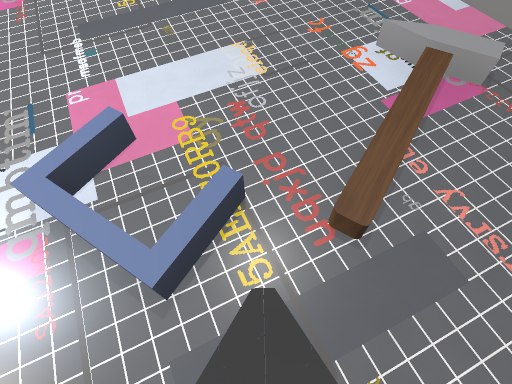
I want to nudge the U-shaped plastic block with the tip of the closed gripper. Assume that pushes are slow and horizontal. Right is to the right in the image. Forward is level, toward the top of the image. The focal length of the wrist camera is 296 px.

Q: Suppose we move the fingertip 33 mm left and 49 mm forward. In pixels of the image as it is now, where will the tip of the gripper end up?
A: [207, 215]

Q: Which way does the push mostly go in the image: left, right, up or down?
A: up

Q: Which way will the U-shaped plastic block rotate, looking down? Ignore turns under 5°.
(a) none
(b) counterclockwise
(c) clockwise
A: b
